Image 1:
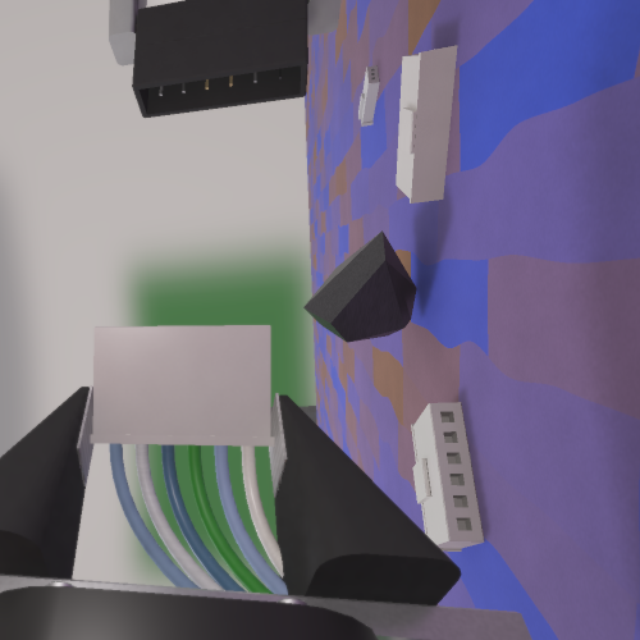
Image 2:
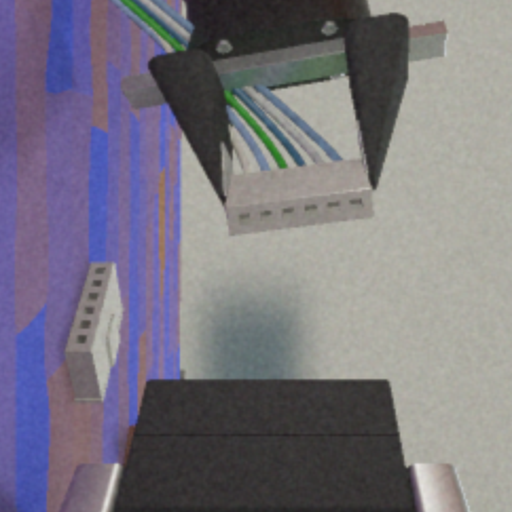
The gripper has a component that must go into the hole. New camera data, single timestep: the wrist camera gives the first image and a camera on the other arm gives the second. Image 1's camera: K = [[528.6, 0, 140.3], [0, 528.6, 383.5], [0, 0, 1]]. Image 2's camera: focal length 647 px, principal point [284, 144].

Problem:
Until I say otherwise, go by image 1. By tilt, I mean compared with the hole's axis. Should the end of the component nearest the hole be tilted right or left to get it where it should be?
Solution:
right

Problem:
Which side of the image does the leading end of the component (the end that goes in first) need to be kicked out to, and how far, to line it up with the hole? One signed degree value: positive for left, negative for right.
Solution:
-2°

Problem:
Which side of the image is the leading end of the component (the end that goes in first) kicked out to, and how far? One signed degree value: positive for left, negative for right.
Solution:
2°

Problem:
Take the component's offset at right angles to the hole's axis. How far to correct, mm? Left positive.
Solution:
-6.8 mm

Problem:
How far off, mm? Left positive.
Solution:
6.8 mm

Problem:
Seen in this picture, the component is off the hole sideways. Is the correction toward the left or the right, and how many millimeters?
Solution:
Toward the right, 6.8 mm

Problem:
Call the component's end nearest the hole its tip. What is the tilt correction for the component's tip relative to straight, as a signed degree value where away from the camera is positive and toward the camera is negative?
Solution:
+11°

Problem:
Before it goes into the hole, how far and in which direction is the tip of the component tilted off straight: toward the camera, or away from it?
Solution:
11° toward the camera

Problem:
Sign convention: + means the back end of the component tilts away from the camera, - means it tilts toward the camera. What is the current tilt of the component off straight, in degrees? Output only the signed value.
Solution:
+11

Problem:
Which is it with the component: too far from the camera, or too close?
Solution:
Too far from the camera, 1.3 mm.
